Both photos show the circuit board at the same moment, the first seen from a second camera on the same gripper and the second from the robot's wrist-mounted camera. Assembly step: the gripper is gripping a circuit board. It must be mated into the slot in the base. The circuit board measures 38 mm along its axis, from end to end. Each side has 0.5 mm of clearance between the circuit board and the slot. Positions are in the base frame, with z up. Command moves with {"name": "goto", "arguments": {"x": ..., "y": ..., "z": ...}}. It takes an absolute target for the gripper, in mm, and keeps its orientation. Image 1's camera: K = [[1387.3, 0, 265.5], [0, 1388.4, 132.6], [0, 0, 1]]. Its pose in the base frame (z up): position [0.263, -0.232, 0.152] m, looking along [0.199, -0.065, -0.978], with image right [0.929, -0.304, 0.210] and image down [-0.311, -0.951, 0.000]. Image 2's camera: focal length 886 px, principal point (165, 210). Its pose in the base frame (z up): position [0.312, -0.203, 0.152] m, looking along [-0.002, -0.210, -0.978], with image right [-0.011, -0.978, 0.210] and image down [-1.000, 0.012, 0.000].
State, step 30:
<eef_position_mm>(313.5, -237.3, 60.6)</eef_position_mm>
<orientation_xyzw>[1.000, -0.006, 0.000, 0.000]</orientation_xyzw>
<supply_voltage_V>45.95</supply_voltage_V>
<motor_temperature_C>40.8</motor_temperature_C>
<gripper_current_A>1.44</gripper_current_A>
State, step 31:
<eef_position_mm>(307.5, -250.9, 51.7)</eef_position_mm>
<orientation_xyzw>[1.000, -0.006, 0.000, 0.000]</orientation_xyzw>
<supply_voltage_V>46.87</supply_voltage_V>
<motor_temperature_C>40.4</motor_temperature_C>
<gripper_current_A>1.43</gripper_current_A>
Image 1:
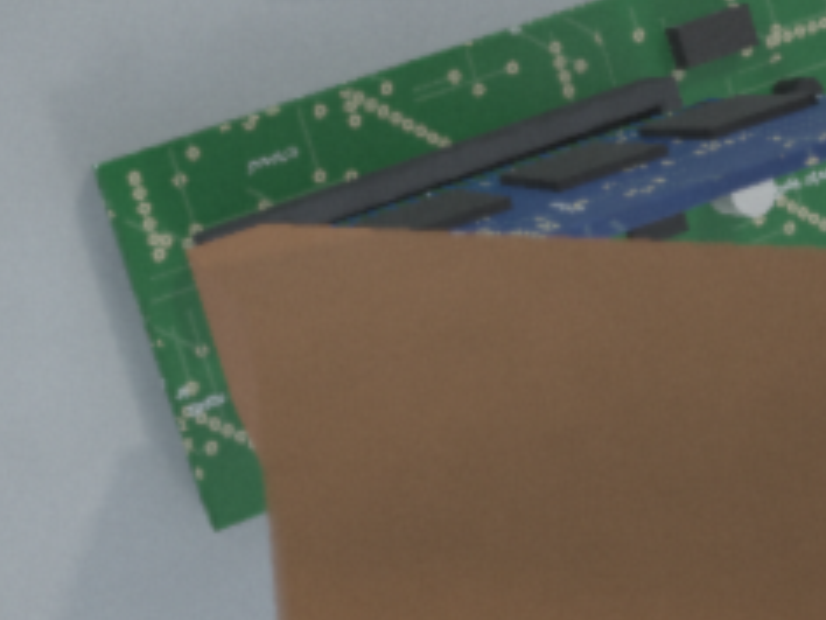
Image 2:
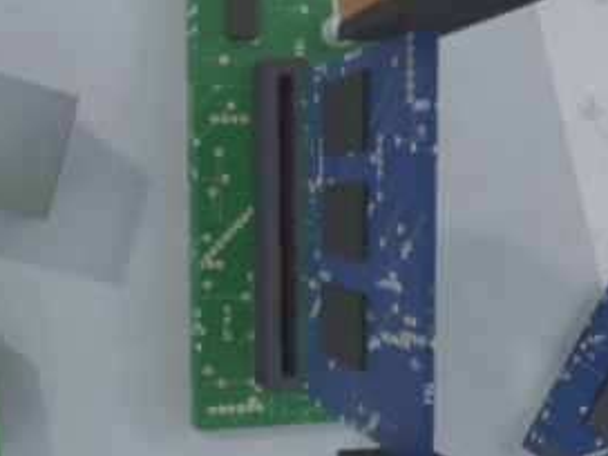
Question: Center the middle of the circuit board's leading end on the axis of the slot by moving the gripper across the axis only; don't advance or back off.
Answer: {"name": "goto", "arguments": {"x": 308.6, "y": -252.7, "z": 51.7}}
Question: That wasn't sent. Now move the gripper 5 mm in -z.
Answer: {"name": "goto", "arguments": {"x": 307.5, "y": -250.9, "z": 46.7}}
